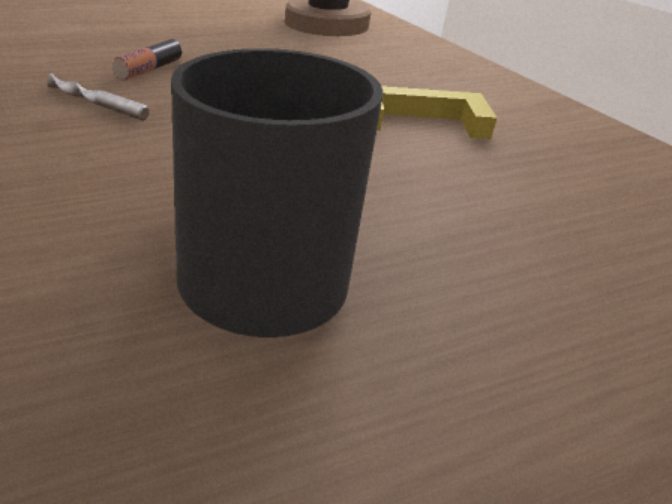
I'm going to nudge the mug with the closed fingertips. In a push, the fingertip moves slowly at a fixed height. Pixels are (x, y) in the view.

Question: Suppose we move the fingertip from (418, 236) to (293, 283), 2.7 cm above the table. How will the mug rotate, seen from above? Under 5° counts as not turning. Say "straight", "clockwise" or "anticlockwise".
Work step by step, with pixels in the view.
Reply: In the view, it goes mostly left.
The center of mass is at (259, 195). Projected to the push's height, it's at (257, 221).
The push's line passes below the center of mass.
Pushing left, below the center of mass, turns it clockwise.
Answer: clockwise
